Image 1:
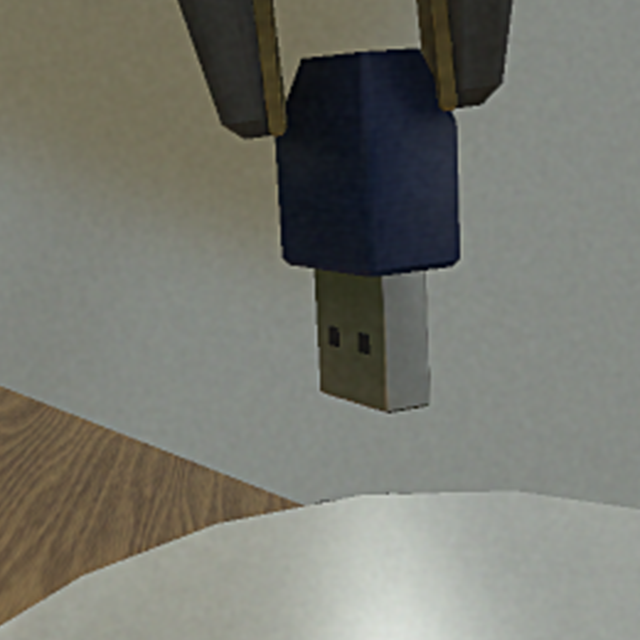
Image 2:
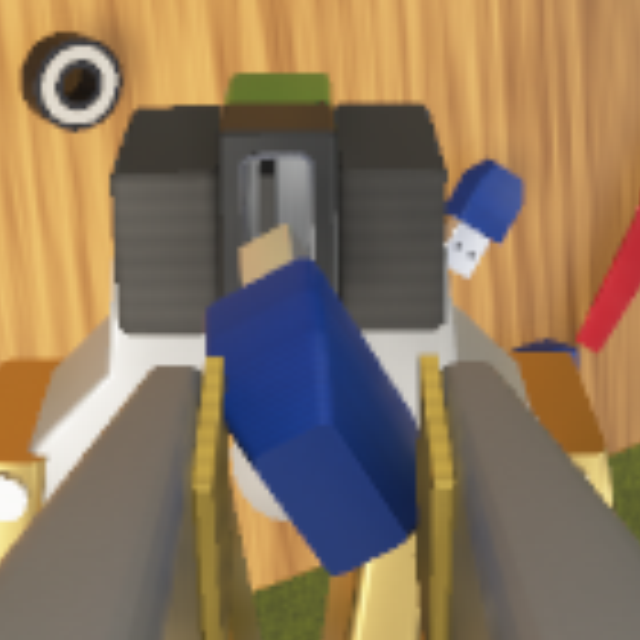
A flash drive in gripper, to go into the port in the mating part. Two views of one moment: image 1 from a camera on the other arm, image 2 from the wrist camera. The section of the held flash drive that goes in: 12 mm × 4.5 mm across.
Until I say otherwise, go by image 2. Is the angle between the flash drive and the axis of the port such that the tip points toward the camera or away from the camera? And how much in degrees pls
Toward, 10 degrees
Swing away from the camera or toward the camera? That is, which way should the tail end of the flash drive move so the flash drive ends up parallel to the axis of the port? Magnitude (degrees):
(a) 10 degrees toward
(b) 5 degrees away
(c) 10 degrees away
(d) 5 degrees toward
a
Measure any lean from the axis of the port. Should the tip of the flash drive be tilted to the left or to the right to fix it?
The tip should be tilted to the right.
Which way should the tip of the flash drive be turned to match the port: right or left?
Right
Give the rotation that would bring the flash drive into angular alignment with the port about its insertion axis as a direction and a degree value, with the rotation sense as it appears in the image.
clockwise 29 deg
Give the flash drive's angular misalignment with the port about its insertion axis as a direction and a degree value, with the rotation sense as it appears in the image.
anticlockwise 29 deg
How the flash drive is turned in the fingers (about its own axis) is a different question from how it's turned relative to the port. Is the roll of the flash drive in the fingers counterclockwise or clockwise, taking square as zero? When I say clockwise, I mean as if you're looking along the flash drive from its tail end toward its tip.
Counterclockwise
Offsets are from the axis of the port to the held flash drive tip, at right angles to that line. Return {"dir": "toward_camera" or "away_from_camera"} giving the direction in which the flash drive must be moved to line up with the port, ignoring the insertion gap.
{"dir": "toward_camera"}
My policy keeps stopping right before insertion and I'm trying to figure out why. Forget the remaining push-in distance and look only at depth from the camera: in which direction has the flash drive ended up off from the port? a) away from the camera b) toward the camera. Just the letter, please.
a
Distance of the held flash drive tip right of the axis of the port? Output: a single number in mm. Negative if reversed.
2
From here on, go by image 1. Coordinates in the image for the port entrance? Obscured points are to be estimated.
(364, 506)
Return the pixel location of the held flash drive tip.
(373, 399)
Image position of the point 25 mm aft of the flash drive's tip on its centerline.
(361, 110)
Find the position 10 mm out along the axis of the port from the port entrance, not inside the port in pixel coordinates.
(352, 398)
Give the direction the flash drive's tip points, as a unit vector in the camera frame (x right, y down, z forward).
[0.07, 0.96, 0.28]
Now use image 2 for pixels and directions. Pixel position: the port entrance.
(277, 233)
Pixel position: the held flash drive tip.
(300, 293)
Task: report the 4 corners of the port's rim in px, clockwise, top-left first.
(244, 159), (308, 158), (310, 305), (248, 306)
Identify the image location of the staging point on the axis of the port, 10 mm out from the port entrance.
(276, 266)
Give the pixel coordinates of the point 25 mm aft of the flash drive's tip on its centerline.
(325, 463)
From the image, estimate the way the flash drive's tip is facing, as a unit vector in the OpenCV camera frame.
[-0.08, -0.42, 0.90]
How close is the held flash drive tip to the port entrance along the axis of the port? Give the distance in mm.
10 mm
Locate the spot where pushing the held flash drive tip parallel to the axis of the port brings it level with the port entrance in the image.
(300, 259)
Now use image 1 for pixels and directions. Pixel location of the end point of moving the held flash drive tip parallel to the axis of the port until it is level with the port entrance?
(385, 506)
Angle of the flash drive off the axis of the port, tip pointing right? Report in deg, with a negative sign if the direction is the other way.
-4
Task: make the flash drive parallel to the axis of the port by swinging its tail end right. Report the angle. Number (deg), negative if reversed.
-4
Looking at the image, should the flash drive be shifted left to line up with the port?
Yes
